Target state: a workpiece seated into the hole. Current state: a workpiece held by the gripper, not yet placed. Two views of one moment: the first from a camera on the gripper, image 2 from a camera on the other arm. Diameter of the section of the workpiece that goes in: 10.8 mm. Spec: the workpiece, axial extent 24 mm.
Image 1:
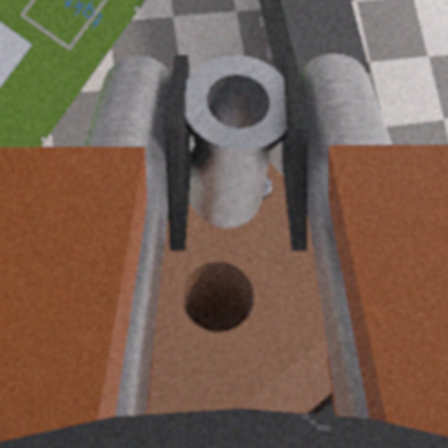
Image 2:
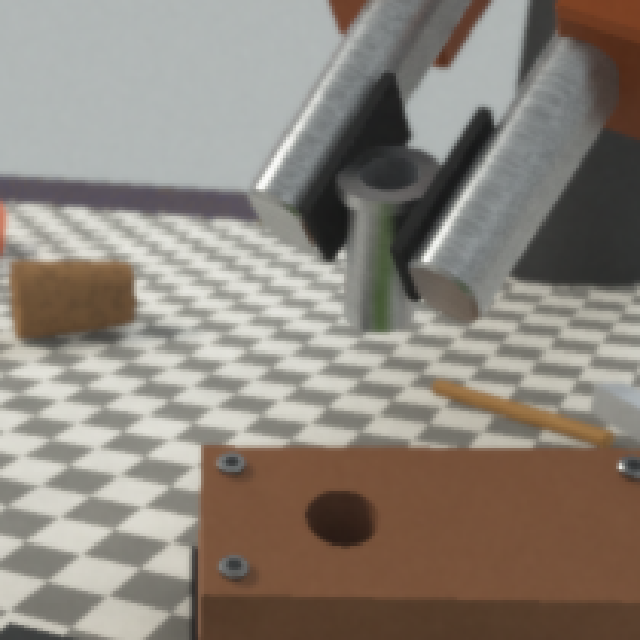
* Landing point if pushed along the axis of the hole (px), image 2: (345, 498)
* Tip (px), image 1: (225, 193)

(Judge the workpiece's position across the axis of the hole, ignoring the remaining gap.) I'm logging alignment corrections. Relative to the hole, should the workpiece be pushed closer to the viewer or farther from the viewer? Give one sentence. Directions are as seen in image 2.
It should be pushed closer to the viewer.

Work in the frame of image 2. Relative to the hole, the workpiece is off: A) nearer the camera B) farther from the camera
B
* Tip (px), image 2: (378, 311)

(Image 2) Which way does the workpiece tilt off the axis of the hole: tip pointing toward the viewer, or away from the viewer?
Toward

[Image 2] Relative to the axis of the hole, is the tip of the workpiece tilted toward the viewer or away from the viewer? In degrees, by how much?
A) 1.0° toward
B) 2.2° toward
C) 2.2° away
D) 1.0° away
B
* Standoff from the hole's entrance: 44.4 mm
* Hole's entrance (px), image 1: (218, 296)
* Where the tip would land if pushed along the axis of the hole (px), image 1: (229, 318)
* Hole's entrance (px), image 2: (342, 517)

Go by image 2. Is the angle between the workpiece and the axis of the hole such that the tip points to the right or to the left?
Right

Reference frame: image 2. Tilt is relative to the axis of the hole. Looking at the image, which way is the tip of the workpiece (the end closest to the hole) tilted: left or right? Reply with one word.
right
